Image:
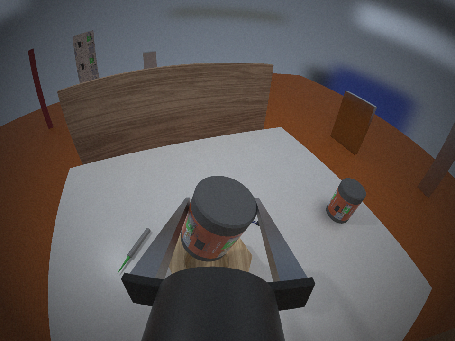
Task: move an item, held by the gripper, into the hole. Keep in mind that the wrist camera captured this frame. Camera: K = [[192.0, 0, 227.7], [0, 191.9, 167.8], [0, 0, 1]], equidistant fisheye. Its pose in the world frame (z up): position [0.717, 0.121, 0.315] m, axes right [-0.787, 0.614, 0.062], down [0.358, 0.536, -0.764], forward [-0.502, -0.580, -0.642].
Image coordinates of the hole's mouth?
x=206, y=260
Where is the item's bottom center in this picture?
x=205, y=239
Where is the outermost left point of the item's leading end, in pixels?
x=181, y=237
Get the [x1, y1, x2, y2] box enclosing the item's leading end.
[182, 219, 227, 260]
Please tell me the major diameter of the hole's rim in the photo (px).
43 px
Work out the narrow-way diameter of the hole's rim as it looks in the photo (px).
38 px
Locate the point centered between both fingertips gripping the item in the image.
x=222, y=201
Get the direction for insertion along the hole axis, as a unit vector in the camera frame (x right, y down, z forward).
[-0.06, 0.76, 0.64]
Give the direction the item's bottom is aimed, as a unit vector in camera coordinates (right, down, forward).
[-0.34, 0.73, 0.60]
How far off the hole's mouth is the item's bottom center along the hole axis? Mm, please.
Unclear at this size: roughly 53 to 84 mm. A closer look would help.
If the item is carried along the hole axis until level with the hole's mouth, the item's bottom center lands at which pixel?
x=206, y=257
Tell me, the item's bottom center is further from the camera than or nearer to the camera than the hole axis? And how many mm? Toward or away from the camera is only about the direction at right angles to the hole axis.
further, 6 mm
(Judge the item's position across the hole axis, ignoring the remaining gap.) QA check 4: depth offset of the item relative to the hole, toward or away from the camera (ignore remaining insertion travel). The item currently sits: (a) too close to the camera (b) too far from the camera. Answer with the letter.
b
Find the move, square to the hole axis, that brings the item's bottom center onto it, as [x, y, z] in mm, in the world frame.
[3.5, 4.7, 0.0]
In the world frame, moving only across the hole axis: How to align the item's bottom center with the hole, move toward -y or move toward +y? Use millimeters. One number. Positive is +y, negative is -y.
5
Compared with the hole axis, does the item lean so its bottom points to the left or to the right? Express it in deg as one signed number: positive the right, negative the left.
-16
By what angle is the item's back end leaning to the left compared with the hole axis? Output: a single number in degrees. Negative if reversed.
-16
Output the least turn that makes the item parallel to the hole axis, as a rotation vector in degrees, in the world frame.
[10, 13, 0]
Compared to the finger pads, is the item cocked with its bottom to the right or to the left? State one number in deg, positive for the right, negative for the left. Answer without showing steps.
-19
